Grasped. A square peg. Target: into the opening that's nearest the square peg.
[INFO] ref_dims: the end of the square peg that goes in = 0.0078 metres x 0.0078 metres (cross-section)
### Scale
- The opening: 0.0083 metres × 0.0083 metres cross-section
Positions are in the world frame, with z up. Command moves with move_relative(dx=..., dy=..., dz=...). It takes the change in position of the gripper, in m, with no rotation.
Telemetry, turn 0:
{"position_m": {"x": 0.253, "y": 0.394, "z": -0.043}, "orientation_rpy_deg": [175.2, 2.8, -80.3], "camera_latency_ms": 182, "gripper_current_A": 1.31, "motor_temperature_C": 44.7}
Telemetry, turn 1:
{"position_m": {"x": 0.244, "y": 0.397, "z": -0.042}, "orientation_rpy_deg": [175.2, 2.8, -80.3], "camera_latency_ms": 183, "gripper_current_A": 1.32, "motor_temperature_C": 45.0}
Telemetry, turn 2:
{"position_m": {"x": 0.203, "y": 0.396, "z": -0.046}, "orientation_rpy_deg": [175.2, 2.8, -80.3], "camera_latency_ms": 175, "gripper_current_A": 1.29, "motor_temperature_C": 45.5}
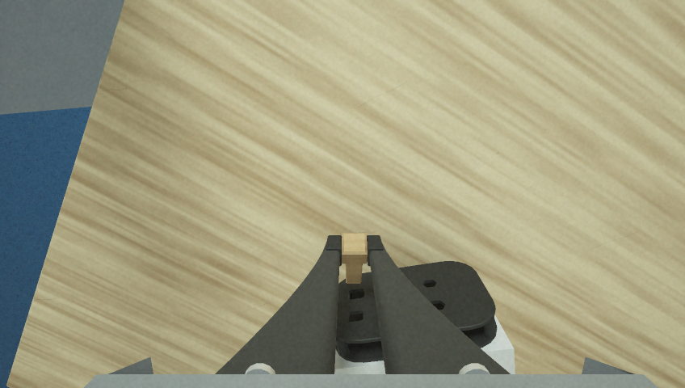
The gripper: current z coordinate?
-0.046 m
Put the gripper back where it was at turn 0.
move_relative(dx=0.050, dy=-0.002, dz=0.003)
